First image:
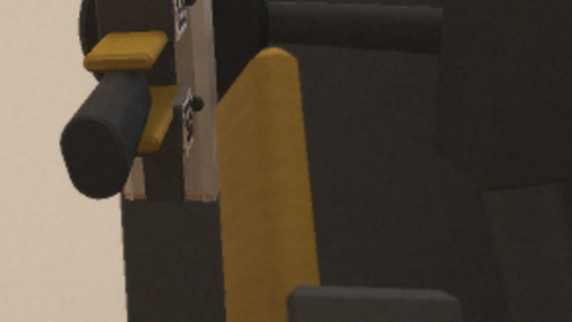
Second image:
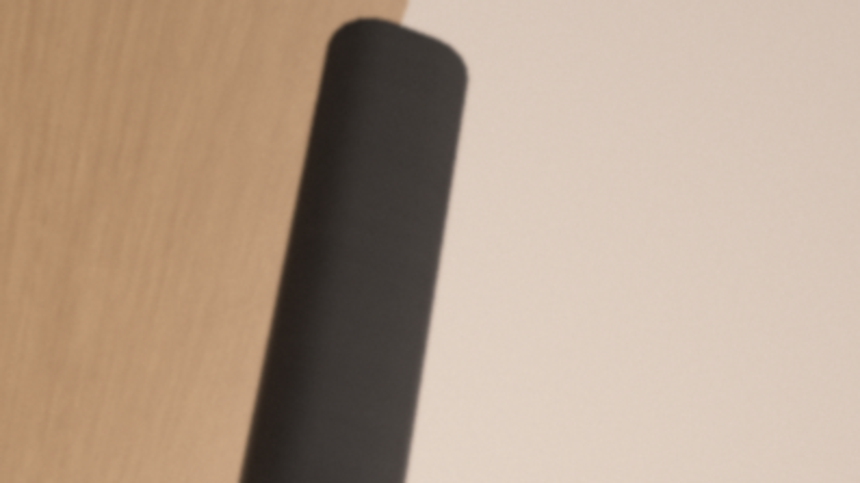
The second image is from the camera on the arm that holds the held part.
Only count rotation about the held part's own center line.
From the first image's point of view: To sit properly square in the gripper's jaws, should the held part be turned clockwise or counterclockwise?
clockwise
